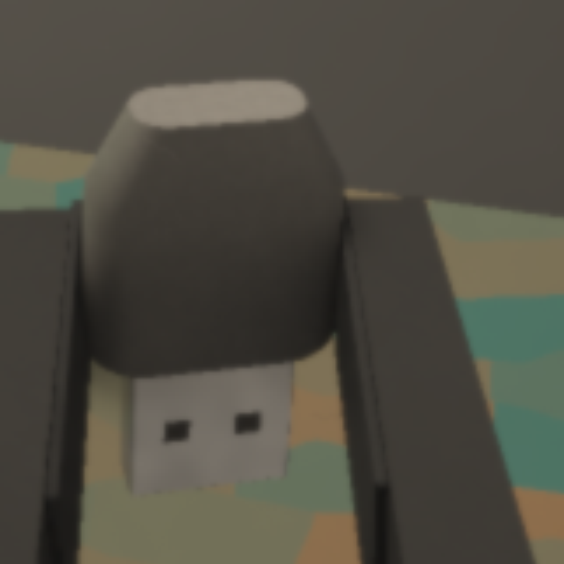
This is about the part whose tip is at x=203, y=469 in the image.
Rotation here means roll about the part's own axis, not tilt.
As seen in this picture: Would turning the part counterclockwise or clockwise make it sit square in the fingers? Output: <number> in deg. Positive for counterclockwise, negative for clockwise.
-11
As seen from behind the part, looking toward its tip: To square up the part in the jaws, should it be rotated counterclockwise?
no
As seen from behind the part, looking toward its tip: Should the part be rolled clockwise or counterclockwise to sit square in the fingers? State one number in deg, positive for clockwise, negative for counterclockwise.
11
